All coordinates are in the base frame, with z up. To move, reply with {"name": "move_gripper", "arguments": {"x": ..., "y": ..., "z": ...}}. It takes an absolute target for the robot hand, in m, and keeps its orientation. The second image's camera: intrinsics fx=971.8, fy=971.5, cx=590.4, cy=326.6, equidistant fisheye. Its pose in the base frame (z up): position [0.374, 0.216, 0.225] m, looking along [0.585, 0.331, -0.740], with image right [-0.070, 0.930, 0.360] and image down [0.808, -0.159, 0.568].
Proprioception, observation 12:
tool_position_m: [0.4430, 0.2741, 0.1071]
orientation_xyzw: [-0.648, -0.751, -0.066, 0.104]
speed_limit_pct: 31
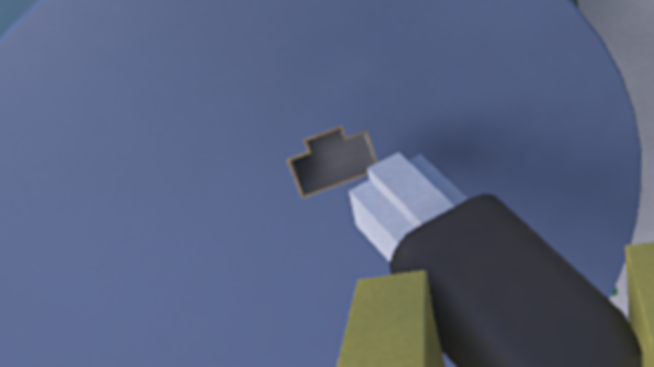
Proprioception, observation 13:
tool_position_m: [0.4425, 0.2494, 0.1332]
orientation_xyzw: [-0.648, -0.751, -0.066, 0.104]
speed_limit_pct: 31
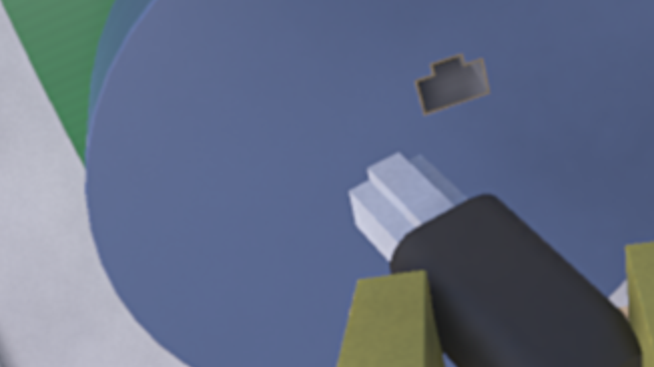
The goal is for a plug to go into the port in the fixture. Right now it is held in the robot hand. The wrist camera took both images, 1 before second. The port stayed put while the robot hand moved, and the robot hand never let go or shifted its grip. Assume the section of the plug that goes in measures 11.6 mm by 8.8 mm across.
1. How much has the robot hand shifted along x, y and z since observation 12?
[-0.0005, -0.0247, 0.0261]
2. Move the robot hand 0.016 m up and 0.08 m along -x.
{"name": "move_gripper", "arguments": {"x": 0.3625, "y": 0.2494, "z": 0.1492}}
